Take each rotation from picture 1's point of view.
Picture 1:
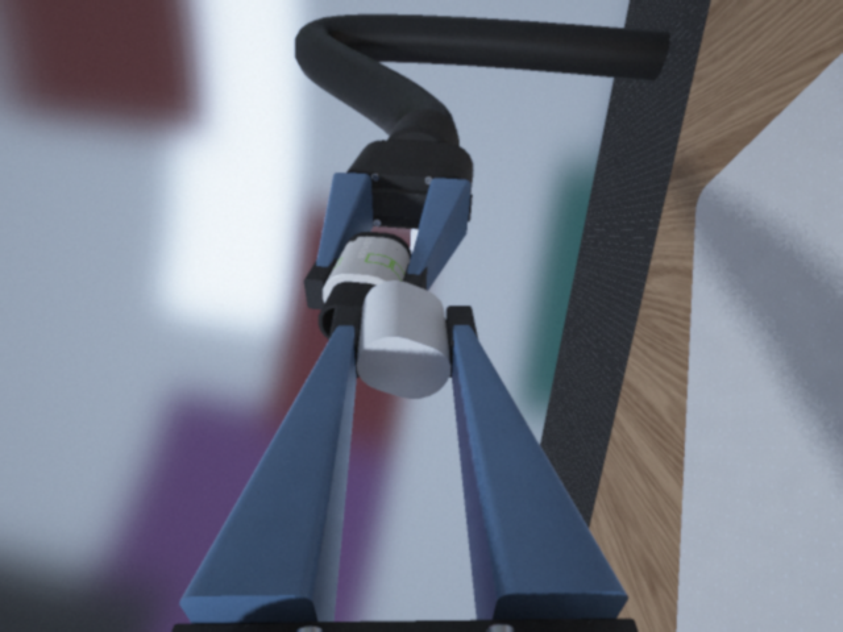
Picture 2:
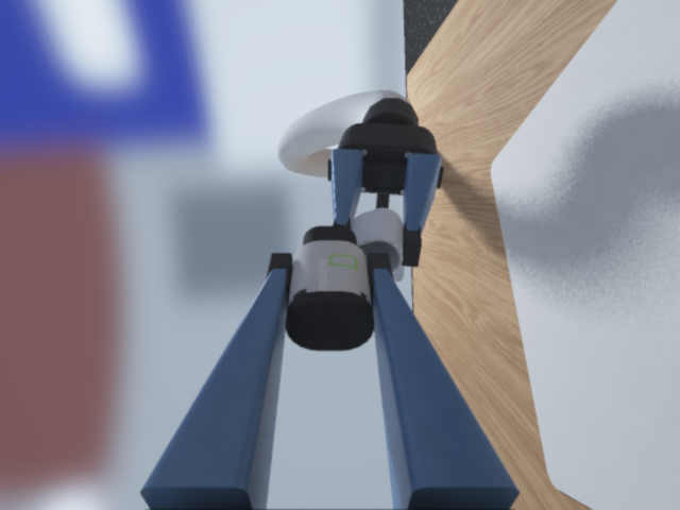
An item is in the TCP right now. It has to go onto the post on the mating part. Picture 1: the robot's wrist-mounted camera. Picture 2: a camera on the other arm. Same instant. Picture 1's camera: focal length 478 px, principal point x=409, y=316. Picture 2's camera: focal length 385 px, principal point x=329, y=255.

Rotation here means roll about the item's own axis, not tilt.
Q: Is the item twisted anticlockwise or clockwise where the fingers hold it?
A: clockwise
